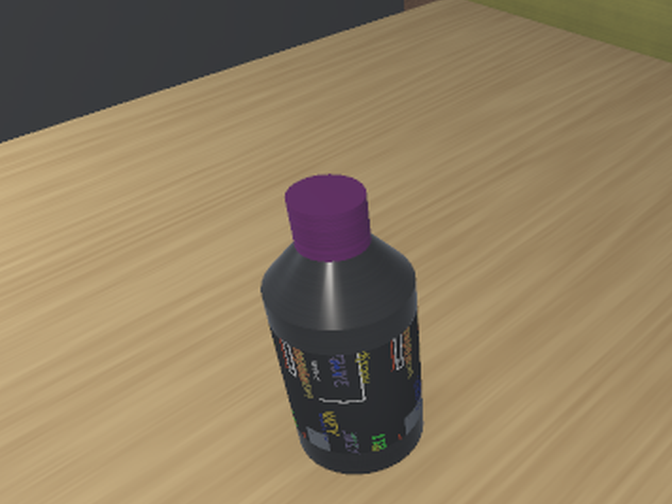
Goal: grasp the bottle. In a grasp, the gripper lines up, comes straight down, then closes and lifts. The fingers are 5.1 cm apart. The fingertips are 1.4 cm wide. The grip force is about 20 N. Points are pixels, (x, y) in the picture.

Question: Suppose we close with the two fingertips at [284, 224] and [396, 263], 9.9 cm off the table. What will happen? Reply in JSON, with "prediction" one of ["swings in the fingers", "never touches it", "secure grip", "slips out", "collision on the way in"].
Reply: {"prediction": "secure grip"}
